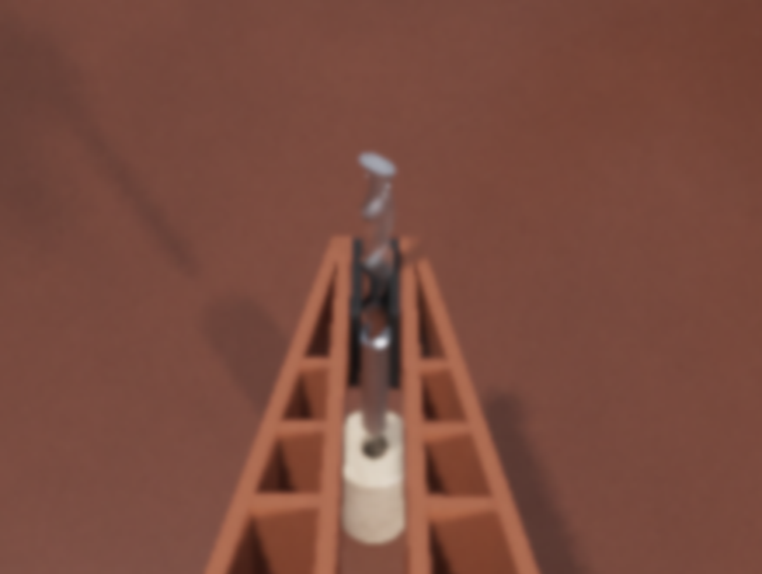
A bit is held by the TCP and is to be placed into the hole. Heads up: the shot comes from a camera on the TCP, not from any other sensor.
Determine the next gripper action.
It's lined up and straight, so push it straight in.
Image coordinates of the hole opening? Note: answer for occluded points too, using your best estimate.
[374, 446]
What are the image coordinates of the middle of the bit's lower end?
[374, 424]
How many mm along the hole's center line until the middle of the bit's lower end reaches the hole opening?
8.8 mm
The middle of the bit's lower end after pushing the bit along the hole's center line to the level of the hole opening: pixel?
[374, 447]
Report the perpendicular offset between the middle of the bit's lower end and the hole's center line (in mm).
0.3
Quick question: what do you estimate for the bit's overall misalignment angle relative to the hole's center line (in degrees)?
0
